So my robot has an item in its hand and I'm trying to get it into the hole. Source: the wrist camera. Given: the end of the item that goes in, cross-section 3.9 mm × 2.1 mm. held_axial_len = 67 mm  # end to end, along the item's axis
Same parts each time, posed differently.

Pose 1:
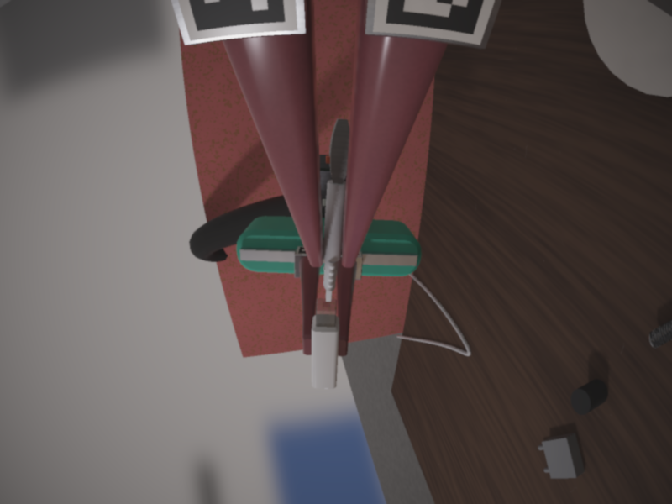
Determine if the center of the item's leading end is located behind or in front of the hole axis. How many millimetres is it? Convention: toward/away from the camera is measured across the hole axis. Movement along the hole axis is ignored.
1.4 mm in front

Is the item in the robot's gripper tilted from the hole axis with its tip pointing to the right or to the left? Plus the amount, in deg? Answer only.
2.2° left

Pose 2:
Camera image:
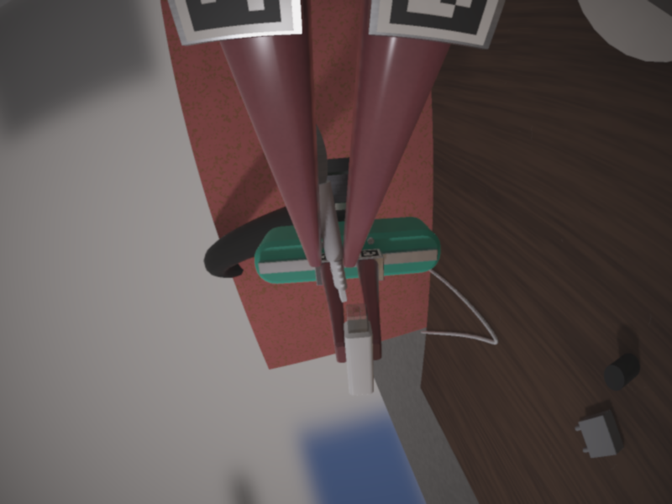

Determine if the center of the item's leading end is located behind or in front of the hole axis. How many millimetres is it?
1.1 mm behind

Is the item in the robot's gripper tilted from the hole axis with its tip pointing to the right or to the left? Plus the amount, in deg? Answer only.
5.8° right

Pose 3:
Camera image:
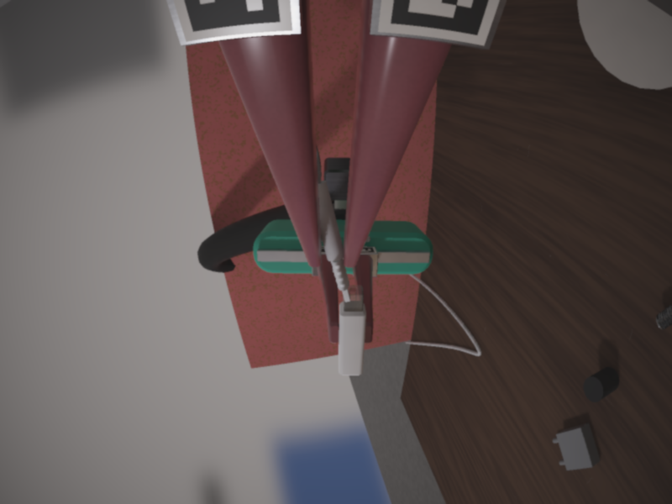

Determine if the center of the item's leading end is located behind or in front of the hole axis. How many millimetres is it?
10.5 mm in front

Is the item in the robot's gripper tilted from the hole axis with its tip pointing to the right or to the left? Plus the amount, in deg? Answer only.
14.6° right

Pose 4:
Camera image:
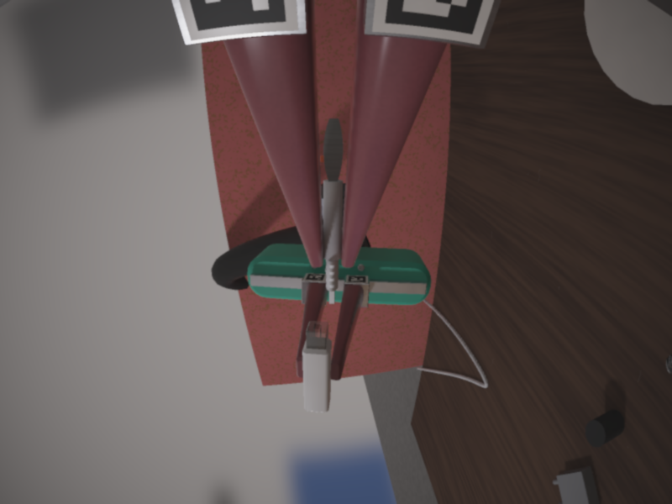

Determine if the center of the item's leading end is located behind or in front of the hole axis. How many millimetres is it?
0.9 mm in front

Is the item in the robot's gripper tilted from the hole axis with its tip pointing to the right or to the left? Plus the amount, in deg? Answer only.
0.6° right

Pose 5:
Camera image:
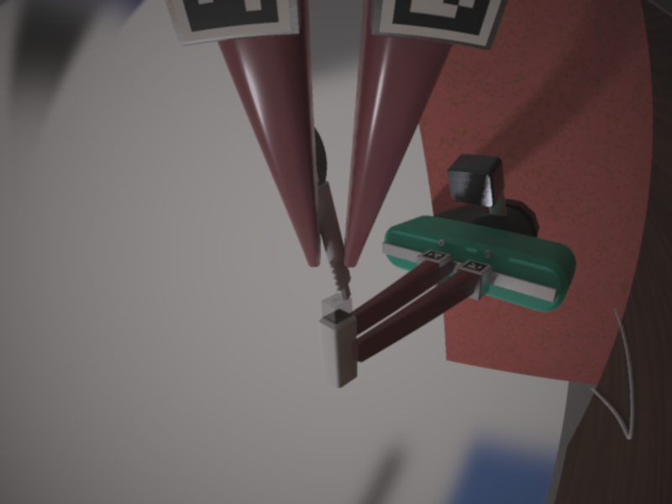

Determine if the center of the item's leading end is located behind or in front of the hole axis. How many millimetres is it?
0.2 mm behind

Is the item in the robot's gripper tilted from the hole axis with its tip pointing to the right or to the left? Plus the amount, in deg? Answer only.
10.1° right

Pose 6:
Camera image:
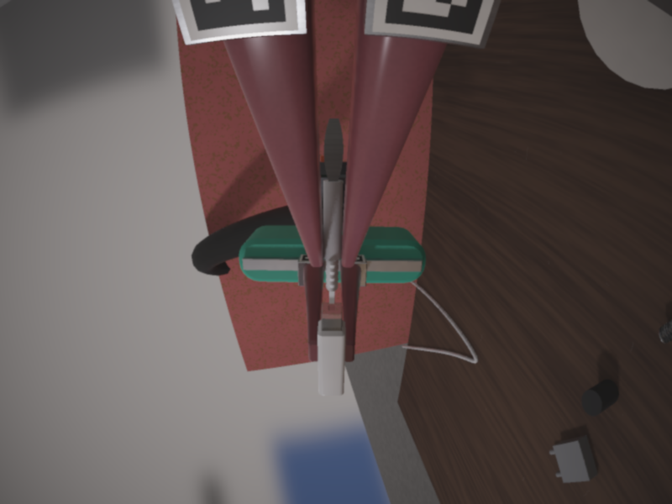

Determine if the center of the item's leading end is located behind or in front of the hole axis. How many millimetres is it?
0.0 mm

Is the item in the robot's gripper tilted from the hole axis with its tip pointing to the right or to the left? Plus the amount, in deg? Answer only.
0.0°

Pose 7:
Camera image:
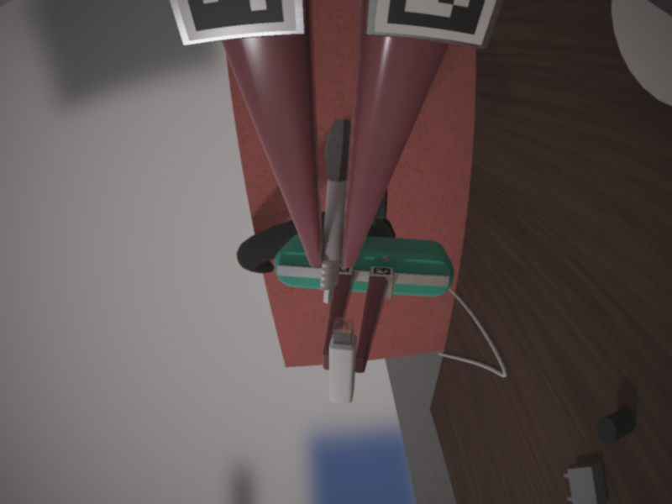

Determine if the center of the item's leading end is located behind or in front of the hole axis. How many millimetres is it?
6.4 mm in front

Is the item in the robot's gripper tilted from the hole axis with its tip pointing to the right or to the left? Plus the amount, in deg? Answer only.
3.8° left

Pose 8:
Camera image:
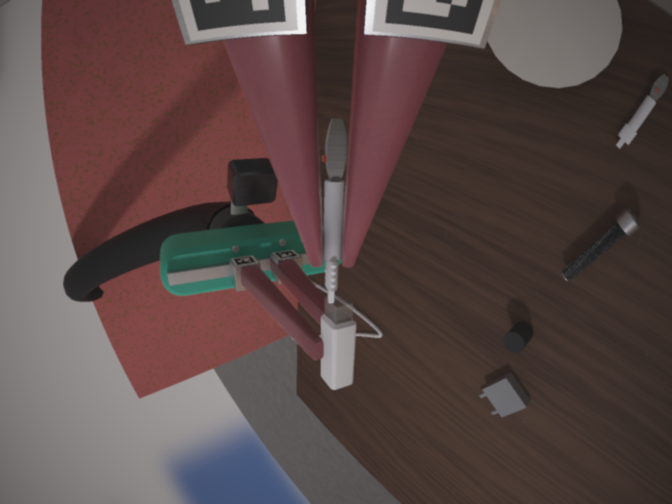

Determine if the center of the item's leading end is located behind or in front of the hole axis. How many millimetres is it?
1.9 mm in front

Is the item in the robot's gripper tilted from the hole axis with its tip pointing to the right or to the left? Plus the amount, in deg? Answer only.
0.8° left
